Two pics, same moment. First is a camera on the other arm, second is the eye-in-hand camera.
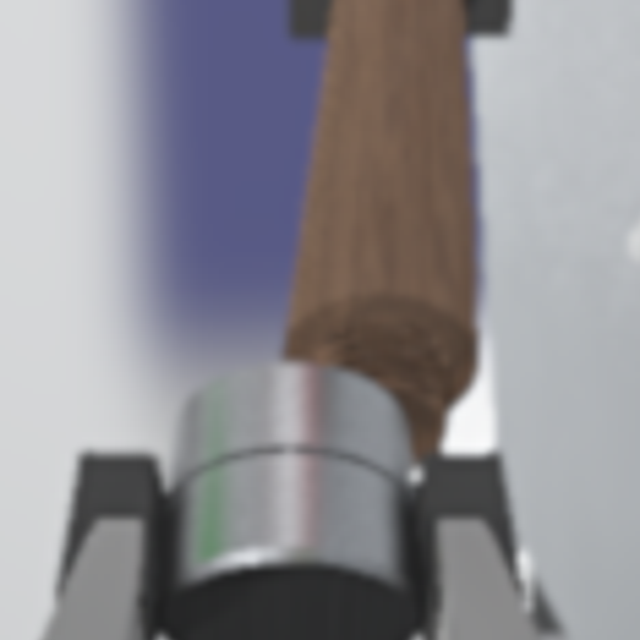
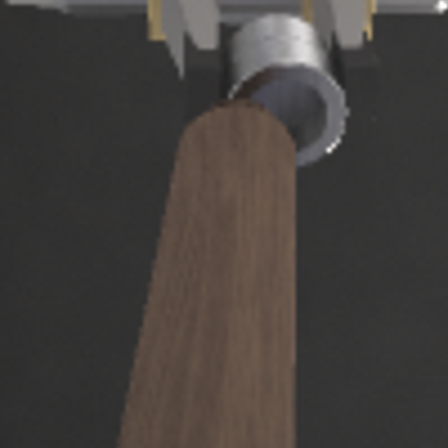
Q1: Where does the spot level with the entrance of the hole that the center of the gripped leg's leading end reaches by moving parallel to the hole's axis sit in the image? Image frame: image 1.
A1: [378, 450]
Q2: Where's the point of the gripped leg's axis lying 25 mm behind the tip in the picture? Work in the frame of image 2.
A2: [232, 199]
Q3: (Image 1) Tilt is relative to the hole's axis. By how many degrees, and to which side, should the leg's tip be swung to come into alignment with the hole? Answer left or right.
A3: 5.5 degrees, right
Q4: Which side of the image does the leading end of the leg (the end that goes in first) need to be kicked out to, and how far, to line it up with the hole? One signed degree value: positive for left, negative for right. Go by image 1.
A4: -5.5°
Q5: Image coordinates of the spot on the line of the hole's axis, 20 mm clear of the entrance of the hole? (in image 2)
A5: [294, 169]
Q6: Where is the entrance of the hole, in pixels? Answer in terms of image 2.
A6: [285, 117]
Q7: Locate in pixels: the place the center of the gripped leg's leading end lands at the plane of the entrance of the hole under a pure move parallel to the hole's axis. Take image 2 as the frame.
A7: [239, 125]
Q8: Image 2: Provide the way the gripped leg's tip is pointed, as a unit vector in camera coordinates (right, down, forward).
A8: [0.08, -0.36, 0.93]
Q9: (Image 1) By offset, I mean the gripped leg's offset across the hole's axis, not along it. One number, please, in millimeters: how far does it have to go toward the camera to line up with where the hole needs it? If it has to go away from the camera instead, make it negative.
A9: +2.0 mm
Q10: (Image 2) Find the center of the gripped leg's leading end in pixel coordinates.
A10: [239, 131]
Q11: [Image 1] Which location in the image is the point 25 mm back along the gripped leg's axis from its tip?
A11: [385, 282]
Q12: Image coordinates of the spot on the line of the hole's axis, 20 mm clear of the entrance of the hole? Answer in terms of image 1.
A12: [290, 315]
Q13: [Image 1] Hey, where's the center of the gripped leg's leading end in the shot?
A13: [377, 433]
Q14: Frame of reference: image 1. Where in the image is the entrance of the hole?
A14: [290, 441]
